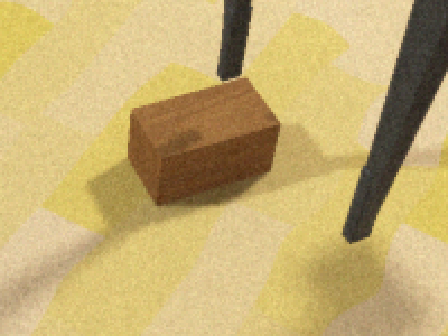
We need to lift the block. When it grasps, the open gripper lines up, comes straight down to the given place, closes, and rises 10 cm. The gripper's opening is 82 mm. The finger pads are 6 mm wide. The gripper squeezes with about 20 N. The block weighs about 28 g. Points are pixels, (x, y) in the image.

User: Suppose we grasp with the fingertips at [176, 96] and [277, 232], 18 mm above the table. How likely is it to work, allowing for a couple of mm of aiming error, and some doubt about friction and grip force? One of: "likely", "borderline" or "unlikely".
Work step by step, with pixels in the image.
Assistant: Way in: clear.
The fingers overlap it by 11 mm from their tips.
Width at the pads: 29 mm
Once gripped, the pads press on it head-on.
Weight: about 28 g
Center of mass: [202, 140], 1 mm horizontally from the middle of where it's gripped
The pads can hold that.
Answer: likely
